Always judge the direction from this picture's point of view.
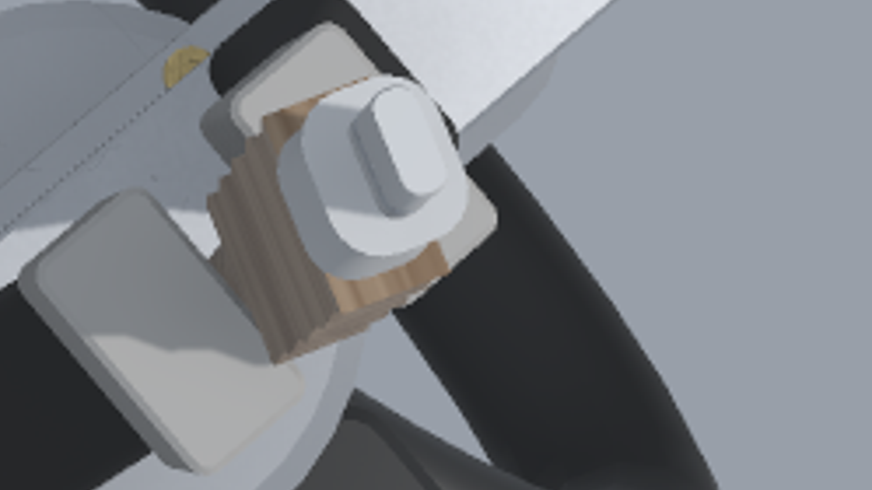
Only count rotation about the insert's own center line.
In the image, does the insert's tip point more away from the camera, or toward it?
toward
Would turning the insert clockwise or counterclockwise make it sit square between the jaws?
counterclockwise
